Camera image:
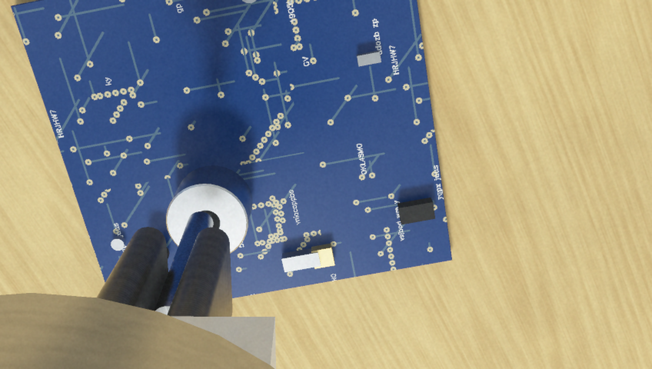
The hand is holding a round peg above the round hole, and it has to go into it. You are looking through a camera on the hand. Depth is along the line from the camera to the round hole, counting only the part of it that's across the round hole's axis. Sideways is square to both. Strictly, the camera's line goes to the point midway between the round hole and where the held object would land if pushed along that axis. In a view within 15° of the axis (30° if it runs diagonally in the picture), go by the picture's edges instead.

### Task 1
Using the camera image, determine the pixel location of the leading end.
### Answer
(200, 222)
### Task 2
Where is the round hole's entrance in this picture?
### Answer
(206, 222)
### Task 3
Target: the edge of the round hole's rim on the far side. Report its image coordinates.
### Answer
(202, 234)
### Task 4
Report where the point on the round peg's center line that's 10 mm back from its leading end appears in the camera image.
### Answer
(193, 243)
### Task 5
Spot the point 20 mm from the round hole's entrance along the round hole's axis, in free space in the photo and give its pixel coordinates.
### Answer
(193, 259)
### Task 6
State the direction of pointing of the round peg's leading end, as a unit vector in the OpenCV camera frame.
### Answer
[-0.02, -0.40, 0.91]
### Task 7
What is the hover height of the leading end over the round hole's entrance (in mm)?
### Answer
9.0 mm
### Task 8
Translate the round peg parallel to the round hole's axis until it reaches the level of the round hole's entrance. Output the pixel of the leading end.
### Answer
(206, 208)
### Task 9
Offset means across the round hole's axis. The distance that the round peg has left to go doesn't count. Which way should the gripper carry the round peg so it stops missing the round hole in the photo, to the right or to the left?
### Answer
It should carry it to the right.
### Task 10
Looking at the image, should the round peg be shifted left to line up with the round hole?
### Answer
No
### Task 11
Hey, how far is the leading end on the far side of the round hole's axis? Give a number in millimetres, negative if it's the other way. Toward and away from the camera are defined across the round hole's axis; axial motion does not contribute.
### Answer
-3.7
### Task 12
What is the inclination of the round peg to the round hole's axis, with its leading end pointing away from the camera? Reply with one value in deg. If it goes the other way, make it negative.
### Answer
-3
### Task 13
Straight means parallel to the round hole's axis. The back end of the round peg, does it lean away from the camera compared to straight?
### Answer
Yes
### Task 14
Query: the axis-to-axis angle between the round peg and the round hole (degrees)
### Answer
3°
